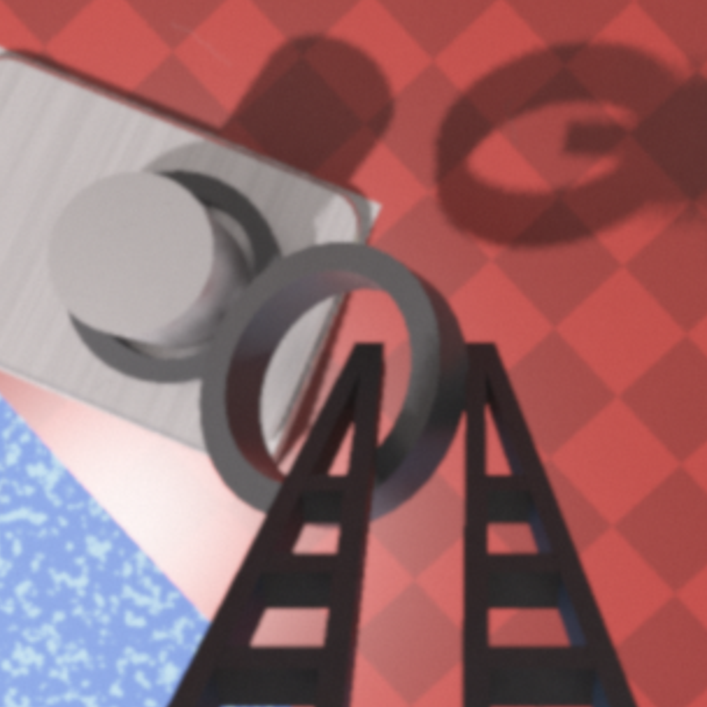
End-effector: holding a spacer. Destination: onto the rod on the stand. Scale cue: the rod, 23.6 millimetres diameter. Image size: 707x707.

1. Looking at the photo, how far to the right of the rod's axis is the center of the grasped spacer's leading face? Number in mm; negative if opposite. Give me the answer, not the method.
32

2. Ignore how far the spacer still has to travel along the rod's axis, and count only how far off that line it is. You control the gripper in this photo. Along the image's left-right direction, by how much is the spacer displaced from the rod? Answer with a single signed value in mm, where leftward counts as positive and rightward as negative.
-32 mm

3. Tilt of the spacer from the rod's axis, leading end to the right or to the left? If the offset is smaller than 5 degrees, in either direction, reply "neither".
right

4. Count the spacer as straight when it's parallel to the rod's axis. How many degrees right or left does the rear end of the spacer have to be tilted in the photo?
28° right.

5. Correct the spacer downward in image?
No

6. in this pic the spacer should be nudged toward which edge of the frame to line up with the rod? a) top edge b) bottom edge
a

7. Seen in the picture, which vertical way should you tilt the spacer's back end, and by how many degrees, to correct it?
Down, 12°

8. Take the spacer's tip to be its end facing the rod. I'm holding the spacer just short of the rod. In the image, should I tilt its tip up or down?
Up

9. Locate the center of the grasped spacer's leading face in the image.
[348, 389]

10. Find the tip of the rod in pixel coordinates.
[130, 252]

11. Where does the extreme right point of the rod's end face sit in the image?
[213, 252]

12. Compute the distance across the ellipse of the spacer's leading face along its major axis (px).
275

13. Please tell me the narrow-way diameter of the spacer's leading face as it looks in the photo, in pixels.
222

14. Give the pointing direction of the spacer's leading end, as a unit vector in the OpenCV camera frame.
[0.43, 0.39, 0.82]

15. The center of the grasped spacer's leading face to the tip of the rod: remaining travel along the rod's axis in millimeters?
Hard to tell when looking along the axis: roughly 7 to 26 mm. A look from the side would settle it.

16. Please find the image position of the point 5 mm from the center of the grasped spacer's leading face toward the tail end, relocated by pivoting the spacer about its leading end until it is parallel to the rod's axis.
[346, 389]

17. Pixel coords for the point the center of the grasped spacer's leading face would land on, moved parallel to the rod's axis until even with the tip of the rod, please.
[351, 390]
